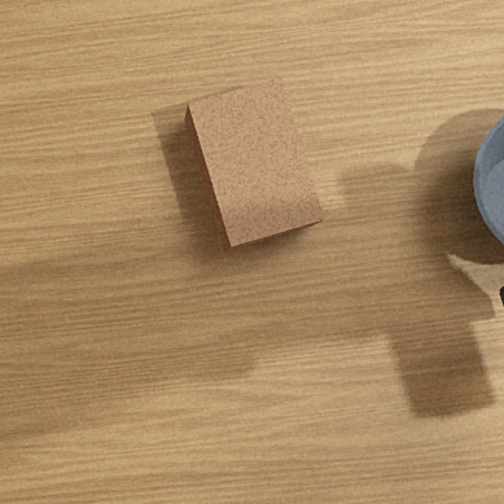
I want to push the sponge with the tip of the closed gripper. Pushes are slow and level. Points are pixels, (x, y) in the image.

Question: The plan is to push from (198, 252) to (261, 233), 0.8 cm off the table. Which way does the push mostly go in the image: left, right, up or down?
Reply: right

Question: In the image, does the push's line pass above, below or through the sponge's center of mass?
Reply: Below it

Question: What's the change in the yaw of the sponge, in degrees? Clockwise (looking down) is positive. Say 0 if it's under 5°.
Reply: -27
